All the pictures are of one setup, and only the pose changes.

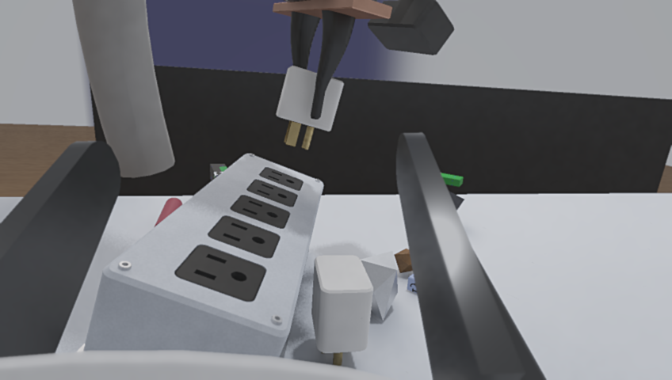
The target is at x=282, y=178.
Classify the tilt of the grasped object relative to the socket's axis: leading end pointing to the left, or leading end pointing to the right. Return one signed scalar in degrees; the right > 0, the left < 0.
+5.1
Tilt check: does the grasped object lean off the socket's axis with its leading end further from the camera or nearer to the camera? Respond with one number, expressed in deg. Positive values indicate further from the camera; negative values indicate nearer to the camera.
-8.1

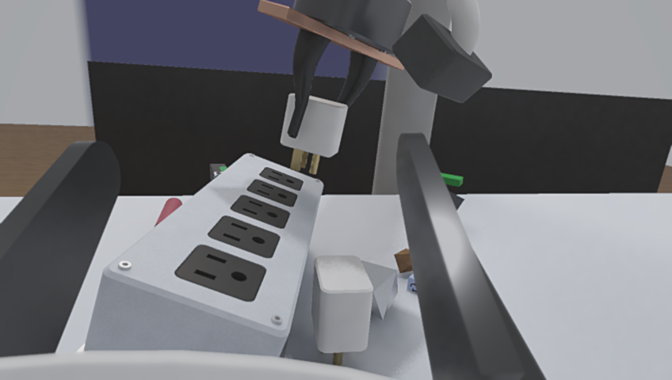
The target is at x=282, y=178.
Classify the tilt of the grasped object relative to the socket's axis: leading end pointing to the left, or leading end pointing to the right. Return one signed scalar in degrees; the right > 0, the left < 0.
+8.8
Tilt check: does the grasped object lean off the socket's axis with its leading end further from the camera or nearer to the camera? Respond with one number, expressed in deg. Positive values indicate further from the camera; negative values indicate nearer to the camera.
-0.2

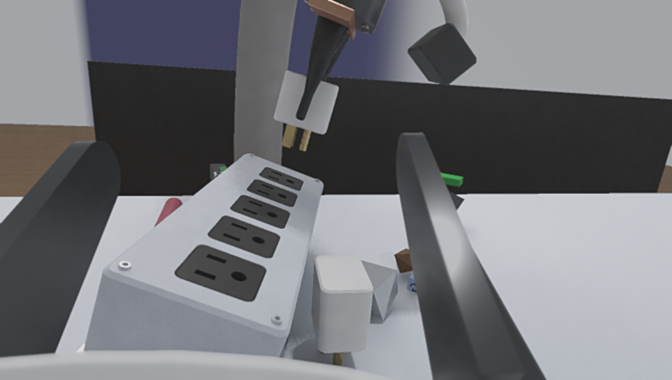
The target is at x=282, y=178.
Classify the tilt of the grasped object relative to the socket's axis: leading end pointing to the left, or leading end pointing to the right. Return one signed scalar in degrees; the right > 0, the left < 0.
+4.6
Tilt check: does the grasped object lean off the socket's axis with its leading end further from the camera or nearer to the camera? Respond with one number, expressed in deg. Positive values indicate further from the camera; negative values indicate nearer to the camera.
-3.9

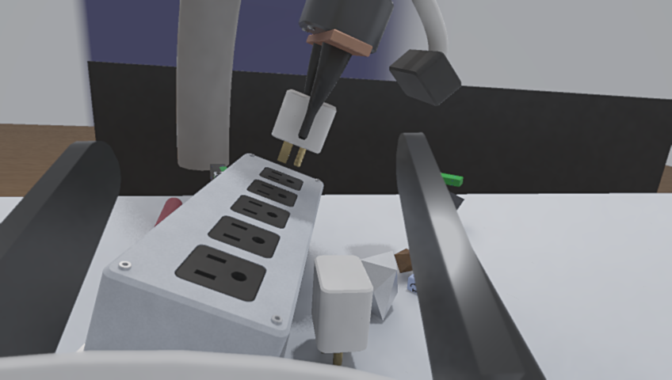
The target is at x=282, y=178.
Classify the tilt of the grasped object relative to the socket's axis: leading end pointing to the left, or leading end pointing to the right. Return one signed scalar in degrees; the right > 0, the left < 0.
-0.3
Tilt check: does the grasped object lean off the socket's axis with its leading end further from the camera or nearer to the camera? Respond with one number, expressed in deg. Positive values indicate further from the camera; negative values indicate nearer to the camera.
-1.8

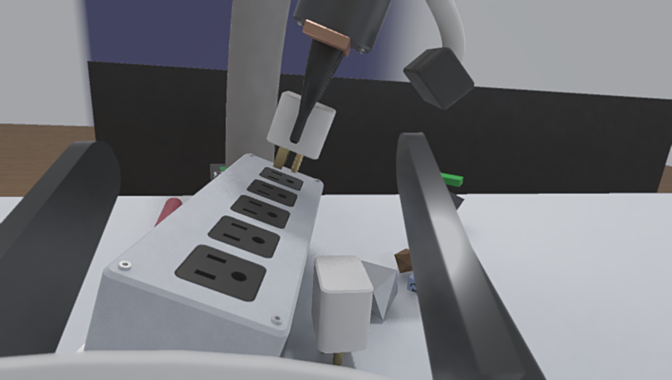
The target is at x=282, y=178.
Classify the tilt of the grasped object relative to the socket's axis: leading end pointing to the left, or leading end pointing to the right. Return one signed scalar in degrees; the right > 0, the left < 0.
0.0
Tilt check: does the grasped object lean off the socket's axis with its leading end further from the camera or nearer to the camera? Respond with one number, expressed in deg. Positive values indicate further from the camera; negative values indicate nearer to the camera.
0.0

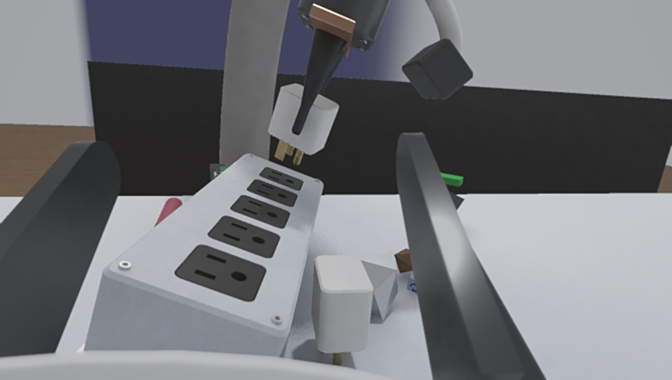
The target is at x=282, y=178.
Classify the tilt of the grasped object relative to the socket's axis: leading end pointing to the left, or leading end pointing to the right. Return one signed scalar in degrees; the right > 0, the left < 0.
+0.9
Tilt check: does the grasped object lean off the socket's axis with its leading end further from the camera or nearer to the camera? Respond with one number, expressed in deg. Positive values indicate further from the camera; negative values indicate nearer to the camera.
+12.0

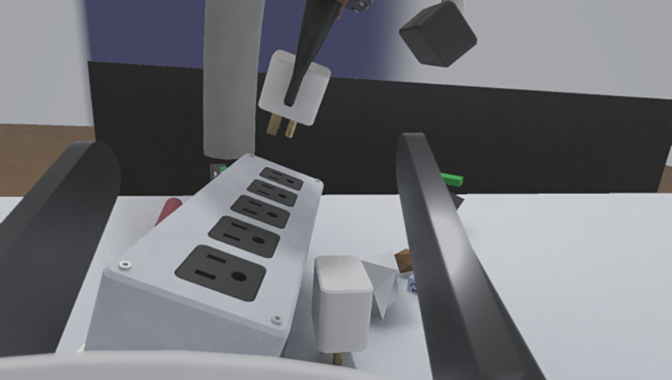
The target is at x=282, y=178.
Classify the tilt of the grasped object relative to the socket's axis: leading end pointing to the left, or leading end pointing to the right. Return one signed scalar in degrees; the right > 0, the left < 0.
+1.0
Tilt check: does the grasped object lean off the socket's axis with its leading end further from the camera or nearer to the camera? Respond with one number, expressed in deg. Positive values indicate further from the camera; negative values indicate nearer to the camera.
+11.9
